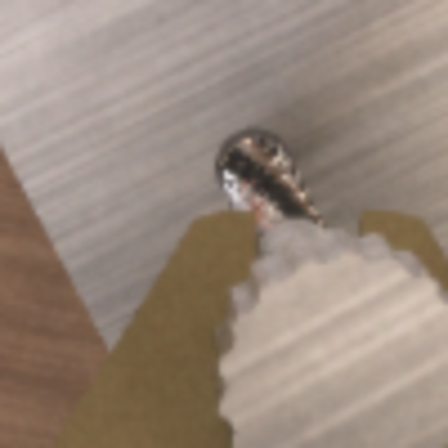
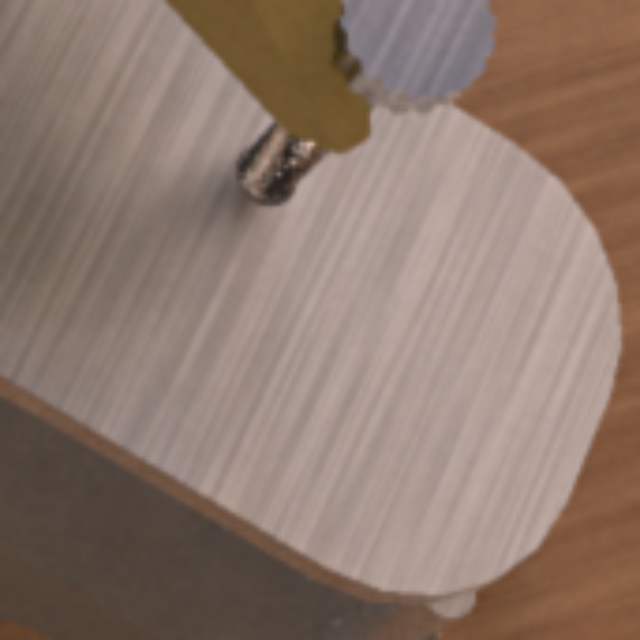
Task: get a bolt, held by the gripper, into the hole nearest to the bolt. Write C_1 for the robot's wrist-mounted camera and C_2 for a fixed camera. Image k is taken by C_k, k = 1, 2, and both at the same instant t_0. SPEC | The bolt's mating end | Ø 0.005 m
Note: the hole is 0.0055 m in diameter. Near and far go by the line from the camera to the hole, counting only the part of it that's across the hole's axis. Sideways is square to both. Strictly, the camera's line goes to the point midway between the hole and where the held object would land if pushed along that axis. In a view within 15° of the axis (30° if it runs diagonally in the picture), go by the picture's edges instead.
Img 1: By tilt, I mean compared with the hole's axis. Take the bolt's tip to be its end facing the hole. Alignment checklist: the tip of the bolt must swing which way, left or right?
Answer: right
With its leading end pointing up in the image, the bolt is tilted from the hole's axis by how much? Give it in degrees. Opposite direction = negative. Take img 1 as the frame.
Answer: 0
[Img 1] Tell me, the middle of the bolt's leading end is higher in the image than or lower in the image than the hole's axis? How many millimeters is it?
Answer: 0 mm
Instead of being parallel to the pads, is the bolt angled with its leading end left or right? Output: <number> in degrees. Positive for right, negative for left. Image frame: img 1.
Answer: -8
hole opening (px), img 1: (254, 166)
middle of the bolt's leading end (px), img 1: (255, 170)
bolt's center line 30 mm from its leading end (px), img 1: (319, 317)
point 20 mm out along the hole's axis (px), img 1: (242, 253)
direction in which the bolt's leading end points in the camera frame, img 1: [-0.15, -0.07, 0.99]
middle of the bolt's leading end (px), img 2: (266, 171)
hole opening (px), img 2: (266, 175)
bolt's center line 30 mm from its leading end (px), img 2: (382, 57)
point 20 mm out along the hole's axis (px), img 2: (368, 83)
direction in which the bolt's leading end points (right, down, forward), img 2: [-0.25, 0.26, 0.93]
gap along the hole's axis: 0 mm
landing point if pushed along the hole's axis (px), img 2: (264, 173)
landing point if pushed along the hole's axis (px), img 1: (255, 168)
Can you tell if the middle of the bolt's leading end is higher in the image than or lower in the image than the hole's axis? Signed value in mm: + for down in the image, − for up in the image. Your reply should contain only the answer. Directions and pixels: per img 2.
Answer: 0
